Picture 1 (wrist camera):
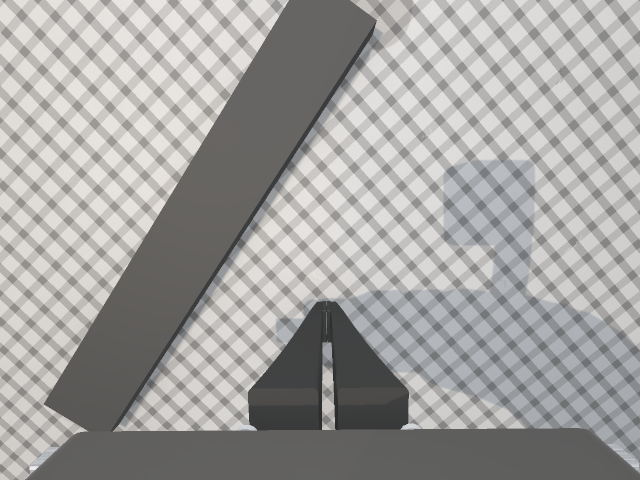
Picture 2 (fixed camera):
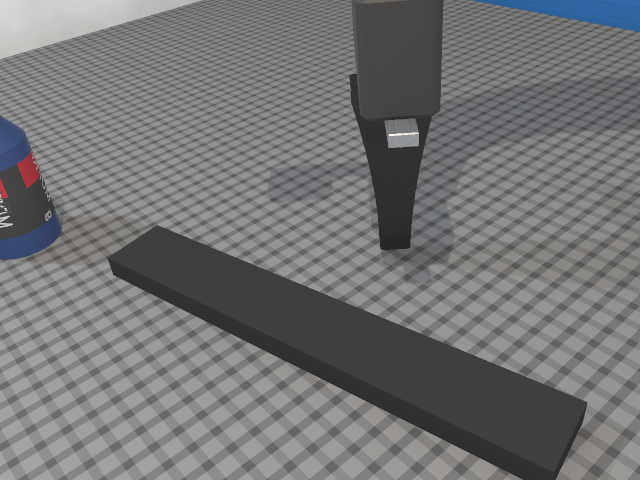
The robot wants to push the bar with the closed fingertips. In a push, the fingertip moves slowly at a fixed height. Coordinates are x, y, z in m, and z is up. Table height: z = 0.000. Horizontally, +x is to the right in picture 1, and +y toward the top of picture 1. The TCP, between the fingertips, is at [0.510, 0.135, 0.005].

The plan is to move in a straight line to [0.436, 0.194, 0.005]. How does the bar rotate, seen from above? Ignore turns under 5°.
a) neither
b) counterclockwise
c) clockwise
b

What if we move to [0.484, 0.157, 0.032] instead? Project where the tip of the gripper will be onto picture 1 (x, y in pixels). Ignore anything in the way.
[269, 288]
